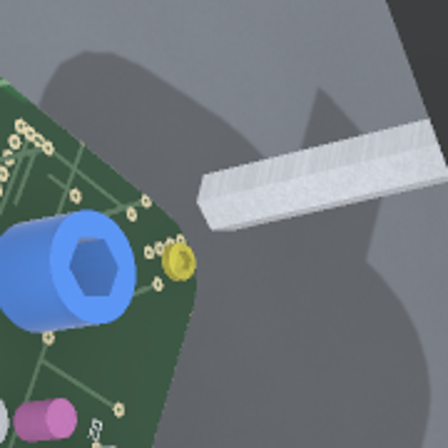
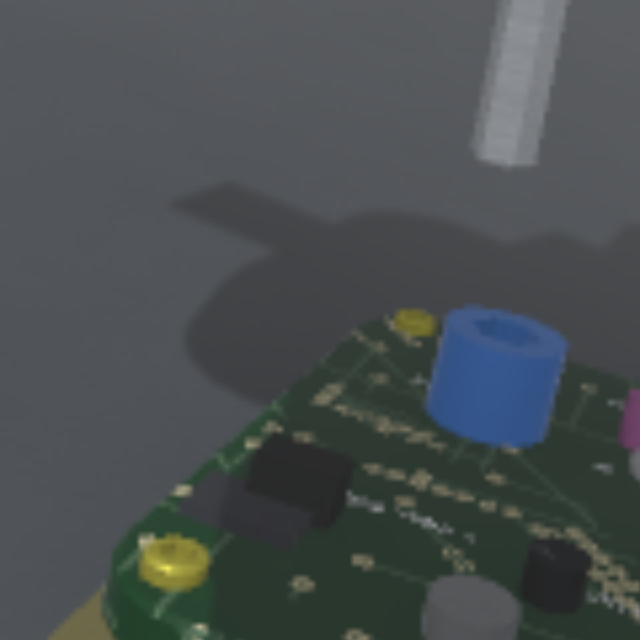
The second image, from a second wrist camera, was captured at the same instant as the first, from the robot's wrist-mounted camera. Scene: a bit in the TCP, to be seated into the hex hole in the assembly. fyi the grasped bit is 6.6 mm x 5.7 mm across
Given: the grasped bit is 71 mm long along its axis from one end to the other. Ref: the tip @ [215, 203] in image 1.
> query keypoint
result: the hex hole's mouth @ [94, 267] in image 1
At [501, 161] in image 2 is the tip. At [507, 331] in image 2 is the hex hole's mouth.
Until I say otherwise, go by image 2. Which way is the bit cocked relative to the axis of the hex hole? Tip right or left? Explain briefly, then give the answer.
Tip at [501, 161]
10 mm back along its center line: [521, 62]
If it were straight, that would be at [526, 63]
The difference has a component of 4.9 px left
At about 10.09 px/mm, that's 4.9 / 10.09 = 0.5 mm
Its rear end leans asin(0.5 / 10) = 3° that way, so its tip points right
Answer: right
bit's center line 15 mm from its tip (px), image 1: [332, 175]
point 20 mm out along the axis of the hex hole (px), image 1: [237, 242]
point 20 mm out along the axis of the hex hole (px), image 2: [555, 138]
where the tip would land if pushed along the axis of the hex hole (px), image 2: [461, 322]
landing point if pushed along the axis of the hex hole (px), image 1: [97, 225]

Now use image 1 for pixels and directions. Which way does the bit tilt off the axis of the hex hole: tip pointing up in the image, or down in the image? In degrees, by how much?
down, 2 deg

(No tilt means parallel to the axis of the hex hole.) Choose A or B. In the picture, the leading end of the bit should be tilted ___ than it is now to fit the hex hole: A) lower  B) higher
B

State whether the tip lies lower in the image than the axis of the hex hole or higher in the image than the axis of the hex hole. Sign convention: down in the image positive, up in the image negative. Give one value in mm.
-4.3

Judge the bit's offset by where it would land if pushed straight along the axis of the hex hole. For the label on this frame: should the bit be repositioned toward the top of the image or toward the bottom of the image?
Bottom
